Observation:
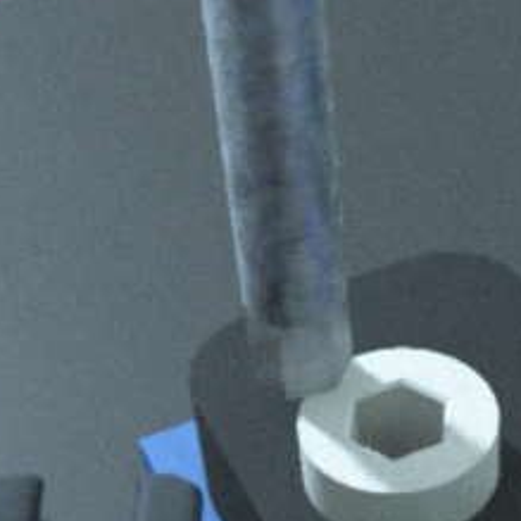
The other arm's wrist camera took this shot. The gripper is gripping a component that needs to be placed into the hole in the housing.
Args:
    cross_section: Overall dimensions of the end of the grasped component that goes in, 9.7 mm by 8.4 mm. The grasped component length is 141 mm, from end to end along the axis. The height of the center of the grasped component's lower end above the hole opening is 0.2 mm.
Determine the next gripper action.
Roll the component 12° counterclockwise, as seen from its top. Move the component 0.8 cm right and 0.7 cm toward the camera. Then push it straight in.
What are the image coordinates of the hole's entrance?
[397, 418]
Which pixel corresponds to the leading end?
[303, 369]
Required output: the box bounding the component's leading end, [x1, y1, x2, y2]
[262, 341, 344, 398]
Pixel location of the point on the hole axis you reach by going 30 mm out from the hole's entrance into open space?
[382, 160]
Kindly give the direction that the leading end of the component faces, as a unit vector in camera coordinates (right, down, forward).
[0.09, 0.66, 0.75]
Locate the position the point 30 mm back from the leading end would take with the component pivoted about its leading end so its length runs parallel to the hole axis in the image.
[275, 113]
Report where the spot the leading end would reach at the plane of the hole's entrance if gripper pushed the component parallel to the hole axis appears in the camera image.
[303, 370]
